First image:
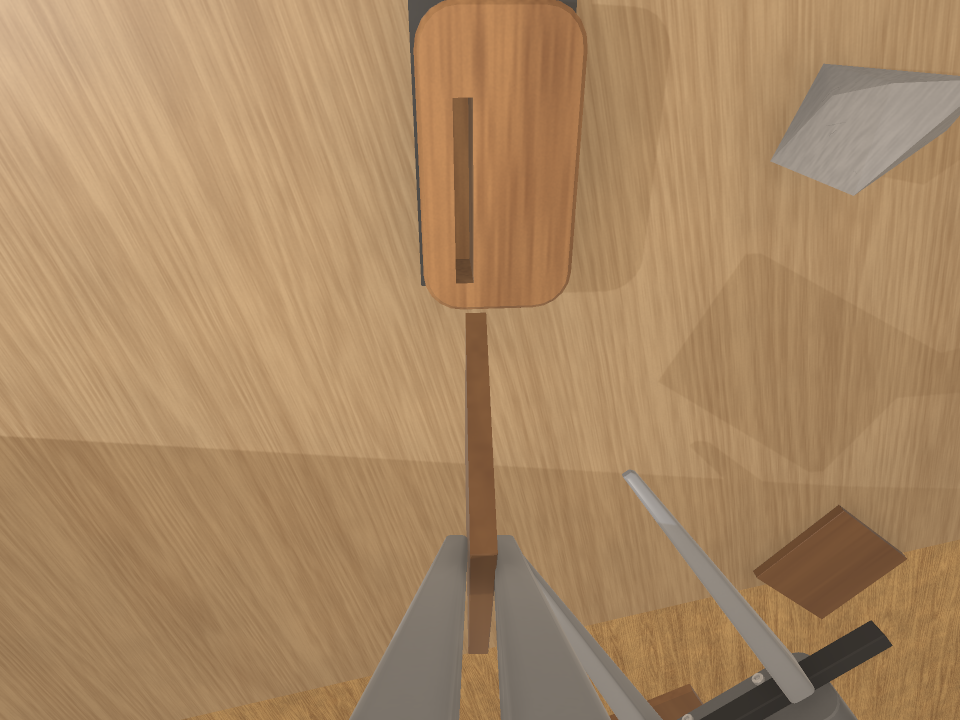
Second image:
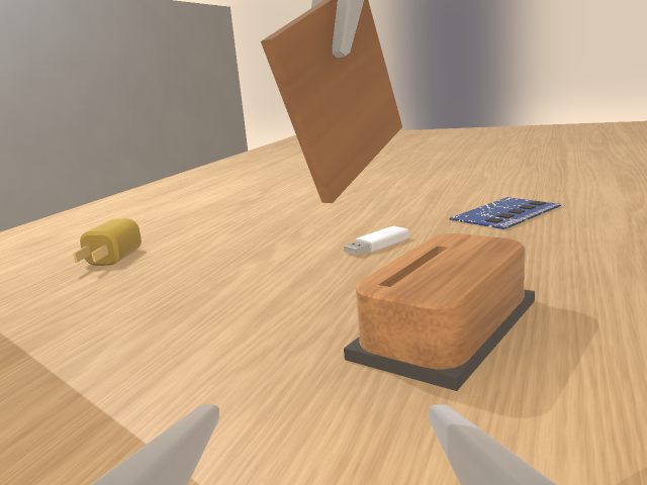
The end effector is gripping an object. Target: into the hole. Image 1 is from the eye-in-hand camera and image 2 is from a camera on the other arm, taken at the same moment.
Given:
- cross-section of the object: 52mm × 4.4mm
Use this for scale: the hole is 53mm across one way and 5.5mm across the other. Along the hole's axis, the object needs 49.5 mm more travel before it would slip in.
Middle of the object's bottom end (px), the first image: (474, 387)
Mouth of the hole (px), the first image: (463, 197)
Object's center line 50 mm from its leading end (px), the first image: (480, 591)
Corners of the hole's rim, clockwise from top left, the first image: (452, 97), (472, 97), (473, 283), (456, 283)
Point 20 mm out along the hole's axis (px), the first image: (468, 217)
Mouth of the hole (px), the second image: (416, 264)
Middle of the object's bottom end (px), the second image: (365, 162)
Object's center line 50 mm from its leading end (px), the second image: (320, 21)
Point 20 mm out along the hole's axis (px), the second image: (414, 219)
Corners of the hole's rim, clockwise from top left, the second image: (378, 284), (437, 245), (448, 247), (390, 287)
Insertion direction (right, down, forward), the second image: [0.08, 0.95, 0.30]
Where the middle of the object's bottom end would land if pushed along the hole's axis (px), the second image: (373, 292)
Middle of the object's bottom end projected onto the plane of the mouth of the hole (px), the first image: (463, 304)
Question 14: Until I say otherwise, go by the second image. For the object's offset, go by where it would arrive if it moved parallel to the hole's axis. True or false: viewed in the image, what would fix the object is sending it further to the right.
True
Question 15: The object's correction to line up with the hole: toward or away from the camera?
Away
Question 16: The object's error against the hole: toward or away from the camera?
Toward
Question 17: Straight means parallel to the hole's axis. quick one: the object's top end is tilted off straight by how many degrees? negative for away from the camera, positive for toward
+16°
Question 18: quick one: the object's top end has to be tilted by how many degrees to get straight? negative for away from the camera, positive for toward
-16°
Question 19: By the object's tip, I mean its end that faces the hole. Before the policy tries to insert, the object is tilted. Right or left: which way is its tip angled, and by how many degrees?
Right, 12 degrees
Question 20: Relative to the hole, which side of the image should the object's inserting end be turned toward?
Left
